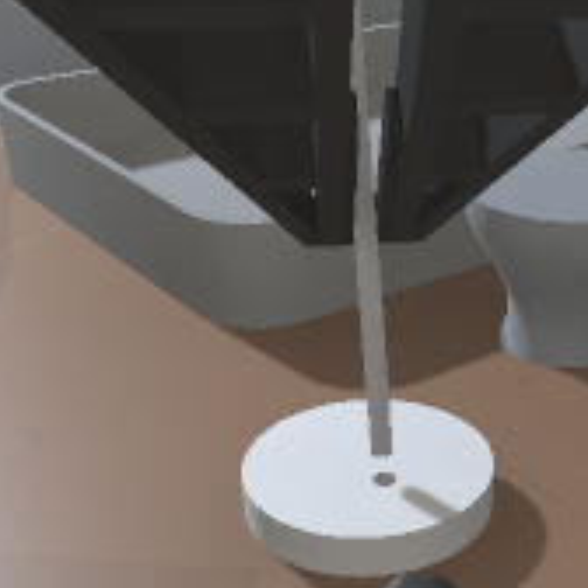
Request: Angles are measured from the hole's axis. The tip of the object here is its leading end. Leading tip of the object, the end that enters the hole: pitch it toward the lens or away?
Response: Away
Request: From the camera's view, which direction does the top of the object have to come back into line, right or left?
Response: Right
